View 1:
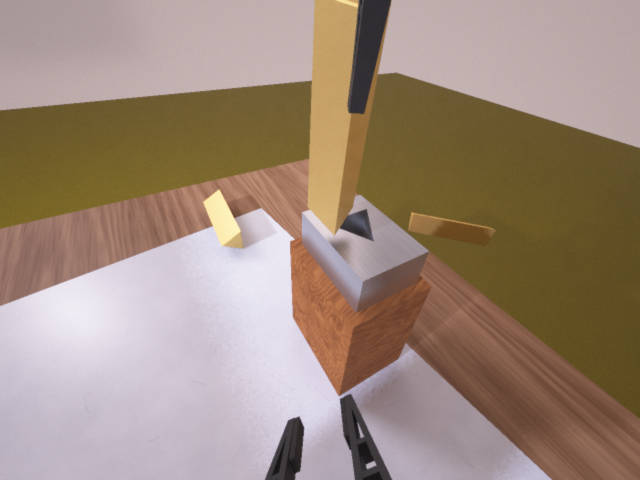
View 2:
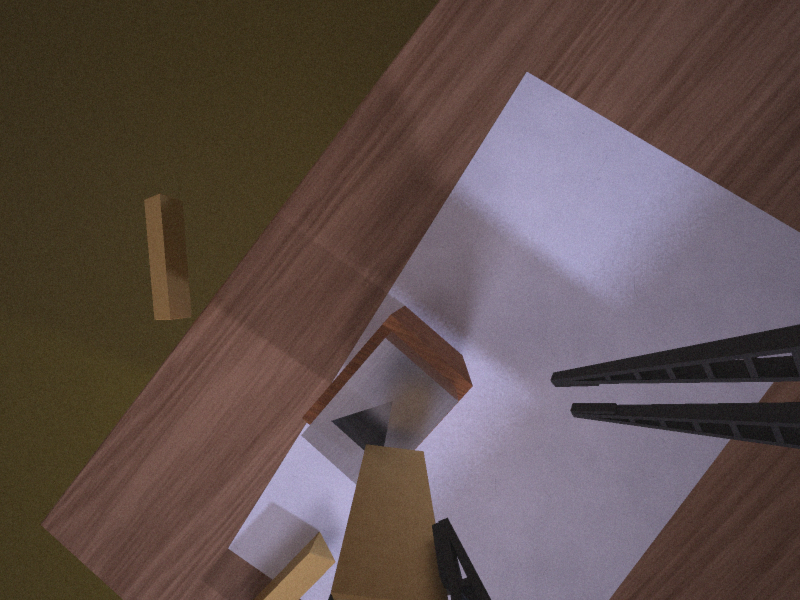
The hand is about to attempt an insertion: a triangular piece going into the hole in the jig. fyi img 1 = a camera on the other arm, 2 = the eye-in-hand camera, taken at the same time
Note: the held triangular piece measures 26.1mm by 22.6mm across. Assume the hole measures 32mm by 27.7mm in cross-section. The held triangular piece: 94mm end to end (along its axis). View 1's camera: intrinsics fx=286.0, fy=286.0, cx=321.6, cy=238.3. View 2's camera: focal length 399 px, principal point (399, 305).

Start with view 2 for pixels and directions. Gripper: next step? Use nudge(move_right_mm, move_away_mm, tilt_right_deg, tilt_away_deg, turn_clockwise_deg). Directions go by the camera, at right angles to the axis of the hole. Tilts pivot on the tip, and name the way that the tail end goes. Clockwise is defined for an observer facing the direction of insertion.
nudge(-16.4, -6.3, -4, 5, -26)
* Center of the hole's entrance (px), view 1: (354, 223)
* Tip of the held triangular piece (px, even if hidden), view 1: (331, 216)
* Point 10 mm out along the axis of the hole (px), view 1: (357, 210)
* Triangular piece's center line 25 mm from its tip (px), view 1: (336, 179)
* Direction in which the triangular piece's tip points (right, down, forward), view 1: [-0.06, 0.68, 0.73]
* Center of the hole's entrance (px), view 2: (367, 429)
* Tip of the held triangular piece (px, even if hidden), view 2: (392, 463)
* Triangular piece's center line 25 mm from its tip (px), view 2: (391, 489)
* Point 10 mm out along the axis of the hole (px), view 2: (363, 437)
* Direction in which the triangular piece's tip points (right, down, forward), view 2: [0.00, 0.00, 1.00]
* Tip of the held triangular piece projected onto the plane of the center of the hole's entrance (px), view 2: (395, 453)
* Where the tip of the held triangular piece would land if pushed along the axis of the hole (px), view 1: (330, 232)
